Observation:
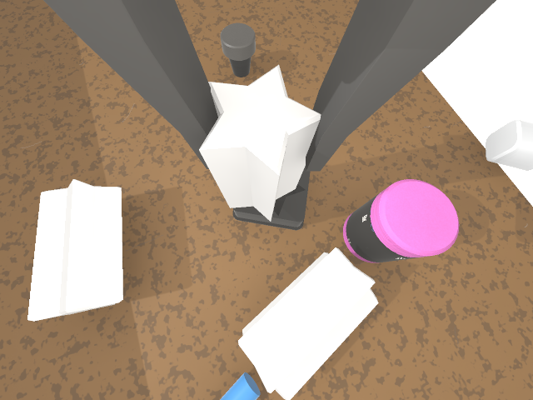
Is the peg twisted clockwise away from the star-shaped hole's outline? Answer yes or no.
No
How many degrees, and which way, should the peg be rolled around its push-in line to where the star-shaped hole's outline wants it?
9° clockwise.
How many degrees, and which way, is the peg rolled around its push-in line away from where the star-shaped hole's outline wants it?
9° counterclockwise.
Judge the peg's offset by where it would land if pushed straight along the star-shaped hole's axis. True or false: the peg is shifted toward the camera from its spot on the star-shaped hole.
True
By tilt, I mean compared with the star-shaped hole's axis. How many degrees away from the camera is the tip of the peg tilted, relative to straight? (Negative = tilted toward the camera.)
2°
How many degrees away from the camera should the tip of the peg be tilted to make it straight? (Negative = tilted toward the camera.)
-2°
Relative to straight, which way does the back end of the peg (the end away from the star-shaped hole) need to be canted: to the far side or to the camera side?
Far side
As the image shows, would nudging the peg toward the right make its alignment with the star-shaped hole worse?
No
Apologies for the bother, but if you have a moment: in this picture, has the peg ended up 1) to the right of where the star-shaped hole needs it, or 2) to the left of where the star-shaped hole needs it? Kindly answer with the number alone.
2
